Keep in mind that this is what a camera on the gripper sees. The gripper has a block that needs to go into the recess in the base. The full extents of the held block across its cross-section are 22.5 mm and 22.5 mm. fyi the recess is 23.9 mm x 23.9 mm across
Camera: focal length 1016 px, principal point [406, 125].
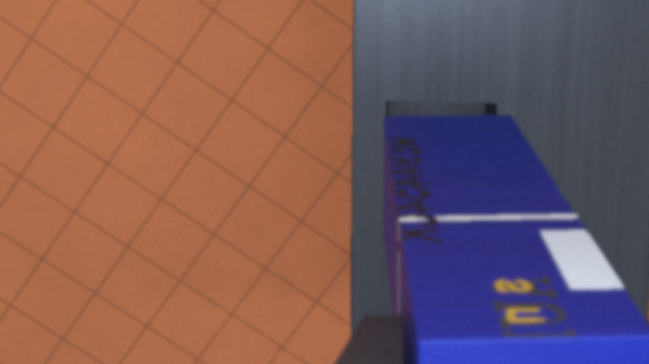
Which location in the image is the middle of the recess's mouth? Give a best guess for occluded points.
[439, 155]
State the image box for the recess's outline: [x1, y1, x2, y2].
[384, 100, 497, 208]
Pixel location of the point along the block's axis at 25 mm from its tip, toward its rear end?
[462, 224]
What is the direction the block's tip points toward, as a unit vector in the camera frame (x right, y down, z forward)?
[-0.06, -0.25, 0.97]
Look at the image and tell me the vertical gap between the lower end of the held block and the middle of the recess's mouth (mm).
38.2
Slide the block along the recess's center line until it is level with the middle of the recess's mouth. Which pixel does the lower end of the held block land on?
[439, 123]
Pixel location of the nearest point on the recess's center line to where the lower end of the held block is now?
[446, 214]
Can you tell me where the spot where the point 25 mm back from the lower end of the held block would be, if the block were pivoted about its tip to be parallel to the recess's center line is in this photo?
[452, 224]
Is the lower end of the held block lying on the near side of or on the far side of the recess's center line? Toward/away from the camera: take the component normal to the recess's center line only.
near side
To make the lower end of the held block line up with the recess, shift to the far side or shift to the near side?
far side
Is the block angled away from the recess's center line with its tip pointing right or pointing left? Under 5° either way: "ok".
ok
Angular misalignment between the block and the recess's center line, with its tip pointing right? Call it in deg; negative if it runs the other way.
-3
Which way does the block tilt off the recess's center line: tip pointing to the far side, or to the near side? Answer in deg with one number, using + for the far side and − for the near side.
0
